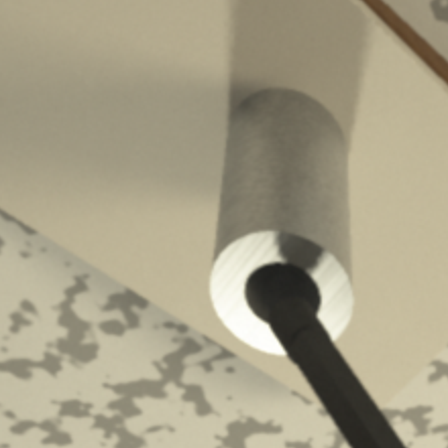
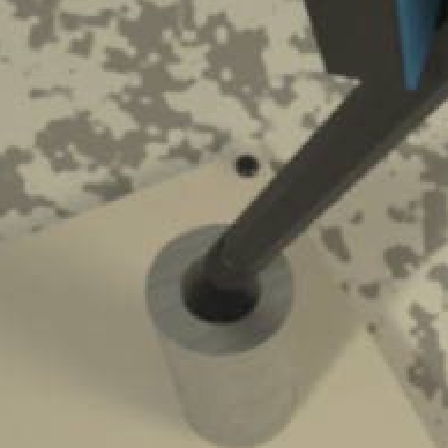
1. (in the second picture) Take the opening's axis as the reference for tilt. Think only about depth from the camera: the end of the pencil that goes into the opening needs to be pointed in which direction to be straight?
Toward the camera

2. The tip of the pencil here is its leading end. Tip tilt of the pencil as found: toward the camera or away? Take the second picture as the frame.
As found, the tip is tilted 11.2° away from the camera.

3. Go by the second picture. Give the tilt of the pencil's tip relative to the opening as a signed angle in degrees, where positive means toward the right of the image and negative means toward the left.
-18.8°

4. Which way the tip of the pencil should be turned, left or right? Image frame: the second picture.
It should be turned to the right.

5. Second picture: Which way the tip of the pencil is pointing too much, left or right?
It points too much to the left.

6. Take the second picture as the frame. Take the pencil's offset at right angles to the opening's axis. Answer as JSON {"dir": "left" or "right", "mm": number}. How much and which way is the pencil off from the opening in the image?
{"dir": "right", "mm": 1.7}

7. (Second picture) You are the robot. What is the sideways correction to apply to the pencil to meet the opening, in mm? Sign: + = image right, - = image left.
-1.7 mm

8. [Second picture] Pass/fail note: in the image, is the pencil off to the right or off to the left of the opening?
Off to the right
